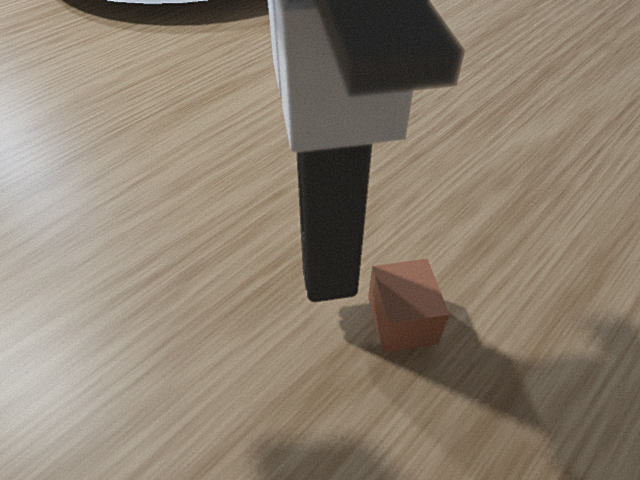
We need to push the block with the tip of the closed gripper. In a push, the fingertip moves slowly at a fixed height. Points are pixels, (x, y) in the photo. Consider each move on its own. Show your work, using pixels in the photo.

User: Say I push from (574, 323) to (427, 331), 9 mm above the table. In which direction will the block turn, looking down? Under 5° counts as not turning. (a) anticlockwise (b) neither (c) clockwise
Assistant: Center of mass: (405, 305)
Looking along the push, its line passes 11 mm left of the center of mass.
Pushing on the left turns it clockwise.
Answer: c

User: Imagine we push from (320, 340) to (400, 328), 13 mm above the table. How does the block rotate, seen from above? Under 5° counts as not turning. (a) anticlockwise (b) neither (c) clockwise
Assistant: Center of mass: (405, 305)
Looking along the push, its line passes 11 mm right of the center of mass.
Pushing on the right turns it counterclockwise.
Answer: a
